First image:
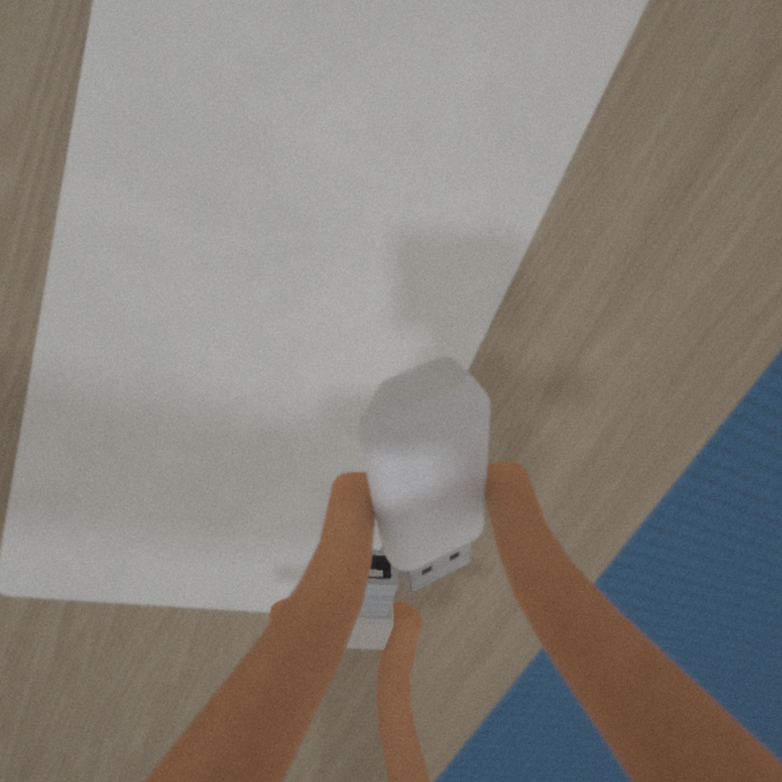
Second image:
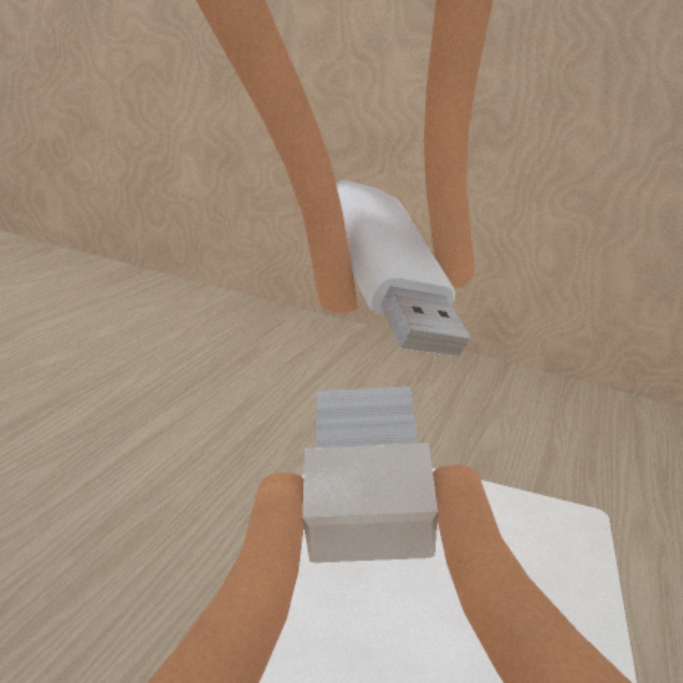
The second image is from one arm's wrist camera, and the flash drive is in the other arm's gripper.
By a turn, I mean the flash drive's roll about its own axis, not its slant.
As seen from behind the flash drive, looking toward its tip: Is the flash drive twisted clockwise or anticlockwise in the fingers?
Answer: Anticlockwise

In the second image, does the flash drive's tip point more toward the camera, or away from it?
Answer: Toward

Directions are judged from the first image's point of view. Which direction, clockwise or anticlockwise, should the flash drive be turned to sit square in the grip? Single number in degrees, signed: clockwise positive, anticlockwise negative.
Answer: +24.8

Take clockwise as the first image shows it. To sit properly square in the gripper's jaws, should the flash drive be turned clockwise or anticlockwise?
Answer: Clockwise

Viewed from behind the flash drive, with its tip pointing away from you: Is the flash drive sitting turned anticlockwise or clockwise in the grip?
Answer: Anticlockwise
